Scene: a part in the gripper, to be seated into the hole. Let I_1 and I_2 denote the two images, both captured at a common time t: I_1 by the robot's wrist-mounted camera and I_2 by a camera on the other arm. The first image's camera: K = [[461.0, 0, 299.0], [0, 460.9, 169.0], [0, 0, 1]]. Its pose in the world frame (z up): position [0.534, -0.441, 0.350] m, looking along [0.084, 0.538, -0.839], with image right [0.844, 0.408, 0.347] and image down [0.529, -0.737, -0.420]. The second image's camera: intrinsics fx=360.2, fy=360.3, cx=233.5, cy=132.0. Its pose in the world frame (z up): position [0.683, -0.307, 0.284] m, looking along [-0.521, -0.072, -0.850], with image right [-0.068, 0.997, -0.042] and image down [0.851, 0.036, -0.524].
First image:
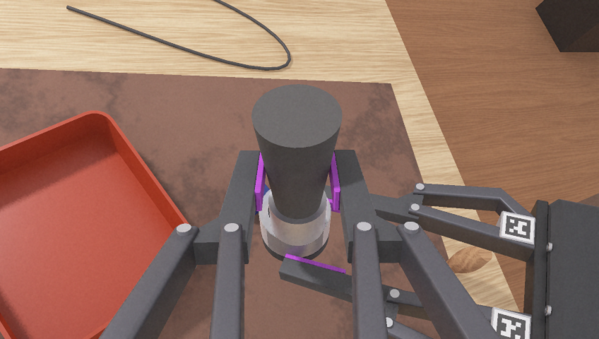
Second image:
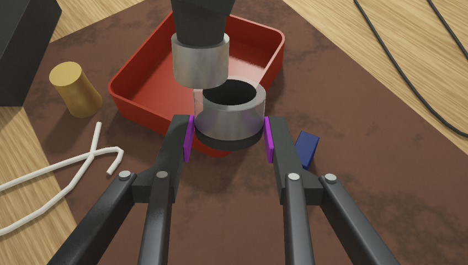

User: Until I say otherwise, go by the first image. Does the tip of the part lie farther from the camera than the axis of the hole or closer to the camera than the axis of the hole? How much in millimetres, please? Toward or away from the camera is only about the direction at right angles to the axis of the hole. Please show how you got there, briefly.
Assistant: The first image: tip at (297, 223), hole at (294, 209)
The second image: tip at (201, 77), hole at (229, 91)
Let g be the gap along the axis, d the offset away from the first image's camera, and s the offset to the right in the first image
s ≈ 1.4 mm
In the first image it looks -6.8 mm out along the axis: 0.55 g + 0.83 d = -6.8
In the second image it looks 6.9 mm out along the axis: 0.88 g + 0.17 d - 0.45 s = 6.9
Solving: g = 11.6 mm, d = -15.9 mm
=> 15.9 mm closer

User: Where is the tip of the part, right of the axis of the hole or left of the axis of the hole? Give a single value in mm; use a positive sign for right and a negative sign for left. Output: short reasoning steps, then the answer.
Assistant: Tip at (297, 223), hole at (294, 209)
Gap along the axis ≈ 11.6 mm
Pushed straight in, it lands at (297, 234)
Its miss has a component of 2.6 px right
Scale that way ≈ 1.89 px/mm
Offset = 2.6 / 1.89 = 1.4 mm
=> +1.4

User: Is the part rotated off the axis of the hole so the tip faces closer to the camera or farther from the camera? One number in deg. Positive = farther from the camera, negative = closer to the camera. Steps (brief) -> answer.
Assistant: If it were straight, the part would be seen about 32° from end-on
It's seen about 33° from end-on
Its back end leans 33 - 32 = 1° farther from the camera, so its tip points closer to the camera
=> -1
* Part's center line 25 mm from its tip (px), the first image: (297, 193)
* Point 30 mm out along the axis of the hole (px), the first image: (294, 175)
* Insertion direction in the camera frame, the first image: [0.00, 0.62, 0.78]
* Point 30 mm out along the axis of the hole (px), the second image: (230, 37)
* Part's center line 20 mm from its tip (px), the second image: (200, 38)
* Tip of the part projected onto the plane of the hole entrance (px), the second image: (201, 97)
